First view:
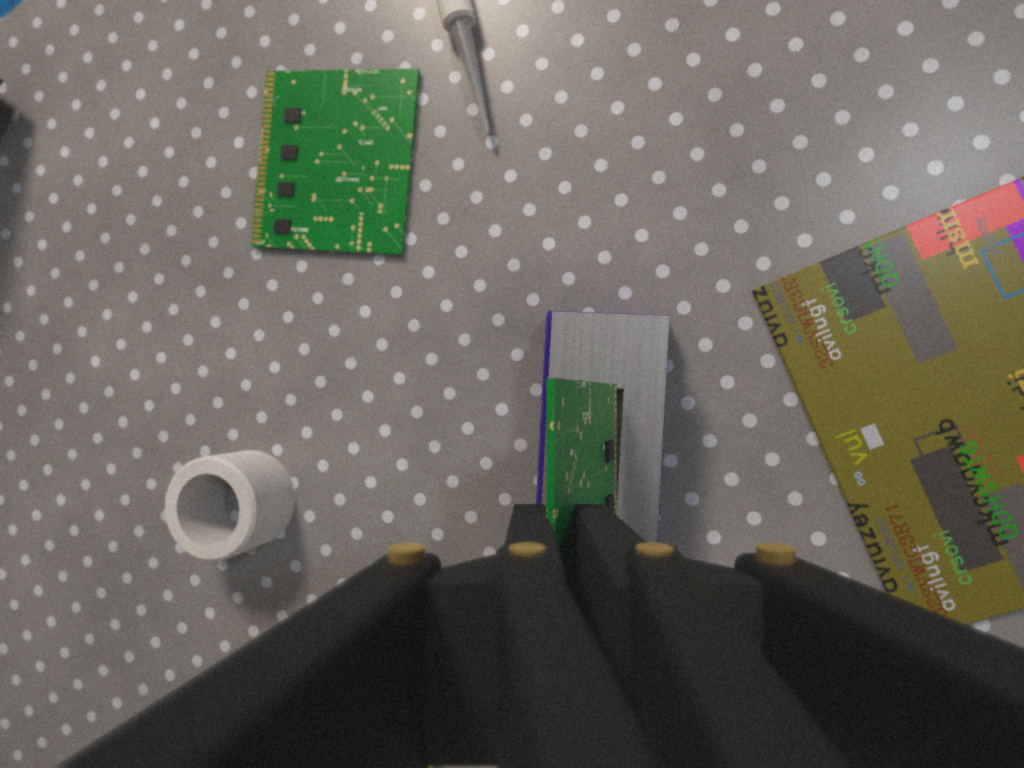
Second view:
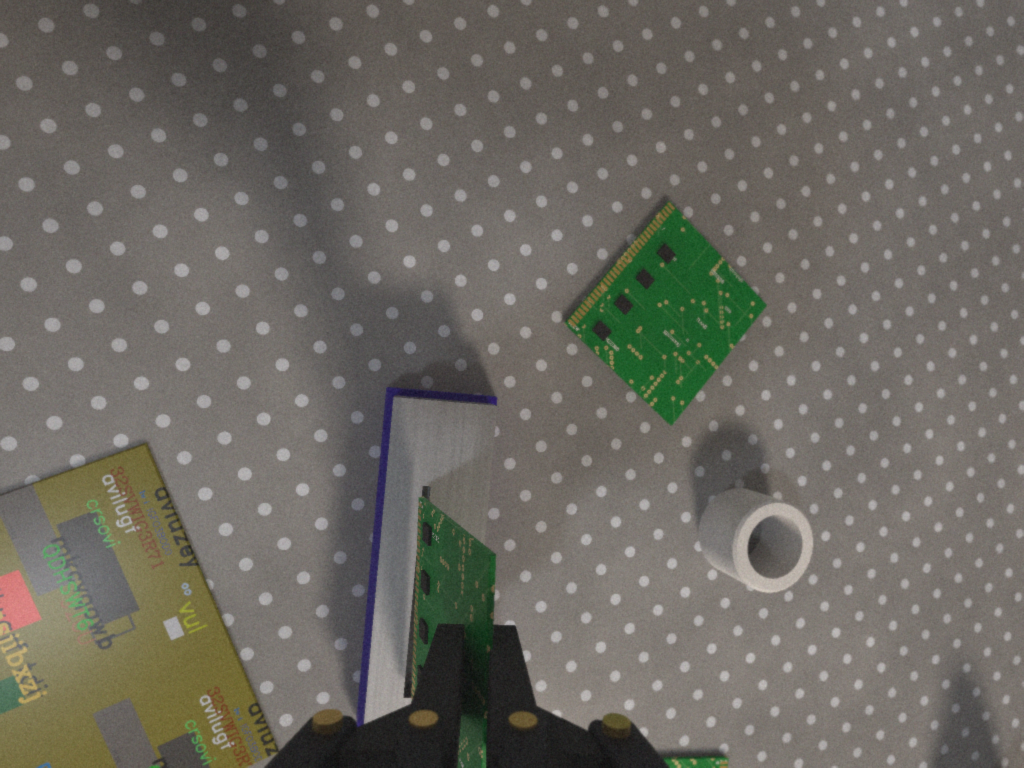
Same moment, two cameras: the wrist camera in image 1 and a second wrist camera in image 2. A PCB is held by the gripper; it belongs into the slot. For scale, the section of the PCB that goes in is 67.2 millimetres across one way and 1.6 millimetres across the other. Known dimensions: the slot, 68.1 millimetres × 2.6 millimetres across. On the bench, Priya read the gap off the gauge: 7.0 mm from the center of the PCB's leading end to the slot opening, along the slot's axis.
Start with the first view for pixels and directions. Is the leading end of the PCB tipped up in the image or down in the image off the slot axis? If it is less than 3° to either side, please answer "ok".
ok
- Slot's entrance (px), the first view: (612, 507)
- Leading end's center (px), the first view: (613, 506)
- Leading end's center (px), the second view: (417, 604)
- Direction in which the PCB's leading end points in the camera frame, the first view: [0.35, 0.01, 0.94]
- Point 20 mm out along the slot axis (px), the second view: (417, 616)
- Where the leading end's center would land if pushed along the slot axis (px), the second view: (416, 596)
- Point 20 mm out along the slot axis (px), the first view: (616, 522)
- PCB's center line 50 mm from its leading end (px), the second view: (469, 683)

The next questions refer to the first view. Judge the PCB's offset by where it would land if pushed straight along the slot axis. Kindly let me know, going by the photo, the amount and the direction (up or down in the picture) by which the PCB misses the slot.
Up, 1.5 mm
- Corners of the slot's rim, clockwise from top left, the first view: (614, 389), (623, 389), (610, 624), (601, 623)
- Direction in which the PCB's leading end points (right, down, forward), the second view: [-0.38, -0.03, 0.92]
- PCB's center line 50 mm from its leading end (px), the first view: (567, 549)

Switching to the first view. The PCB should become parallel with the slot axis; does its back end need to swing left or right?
Right
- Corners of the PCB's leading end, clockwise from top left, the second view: (418, 500), (423, 500), (415, 708), (410, 708)

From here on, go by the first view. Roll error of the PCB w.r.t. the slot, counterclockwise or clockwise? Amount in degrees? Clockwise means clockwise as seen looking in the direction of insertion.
Counterclockwise, 3.2°

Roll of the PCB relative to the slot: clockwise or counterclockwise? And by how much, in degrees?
Counterclockwise, 3.2°
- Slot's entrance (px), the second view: (416, 592)
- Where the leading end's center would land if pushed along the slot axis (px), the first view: (612, 501)

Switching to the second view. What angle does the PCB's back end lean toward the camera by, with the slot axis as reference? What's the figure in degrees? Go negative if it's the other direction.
-1.4
